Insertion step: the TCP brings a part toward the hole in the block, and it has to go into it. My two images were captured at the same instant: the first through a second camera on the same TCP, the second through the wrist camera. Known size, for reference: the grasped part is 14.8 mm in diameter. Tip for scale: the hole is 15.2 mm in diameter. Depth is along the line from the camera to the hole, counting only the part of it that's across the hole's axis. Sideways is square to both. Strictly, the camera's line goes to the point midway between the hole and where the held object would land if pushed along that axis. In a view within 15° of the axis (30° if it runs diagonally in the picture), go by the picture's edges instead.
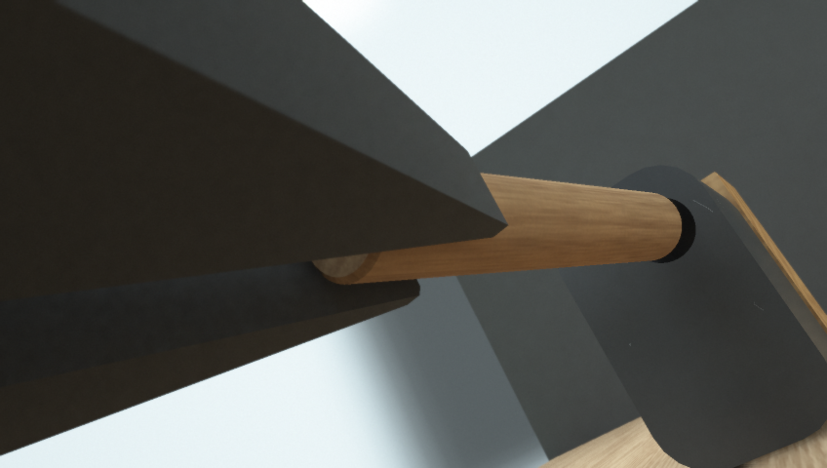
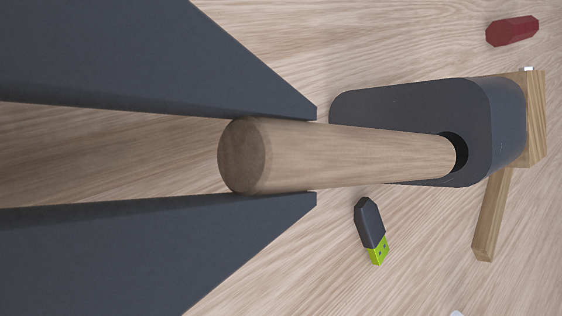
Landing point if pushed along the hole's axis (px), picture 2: x=446, y=152
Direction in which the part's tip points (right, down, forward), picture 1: [0.67, 0.00, 0.74]
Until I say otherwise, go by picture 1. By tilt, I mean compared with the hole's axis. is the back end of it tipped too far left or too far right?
left
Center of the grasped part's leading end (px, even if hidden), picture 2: x=434, y=156
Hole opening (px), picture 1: x=660, y=230
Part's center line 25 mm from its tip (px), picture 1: x=594, y=225
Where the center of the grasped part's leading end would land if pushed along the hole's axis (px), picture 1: x=660, y=230
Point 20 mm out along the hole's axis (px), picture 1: x=635, y=222
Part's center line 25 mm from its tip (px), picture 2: x=401, y=156
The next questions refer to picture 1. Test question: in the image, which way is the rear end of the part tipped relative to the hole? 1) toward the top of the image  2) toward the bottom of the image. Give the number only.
2
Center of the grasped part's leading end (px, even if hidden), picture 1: x=648, y=226
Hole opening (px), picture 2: x=446, y=152
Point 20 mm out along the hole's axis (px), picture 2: x=423, y=161
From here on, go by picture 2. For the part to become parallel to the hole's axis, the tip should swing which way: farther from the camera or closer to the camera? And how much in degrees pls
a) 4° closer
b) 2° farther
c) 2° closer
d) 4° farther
a
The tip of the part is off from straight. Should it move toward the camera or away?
toward
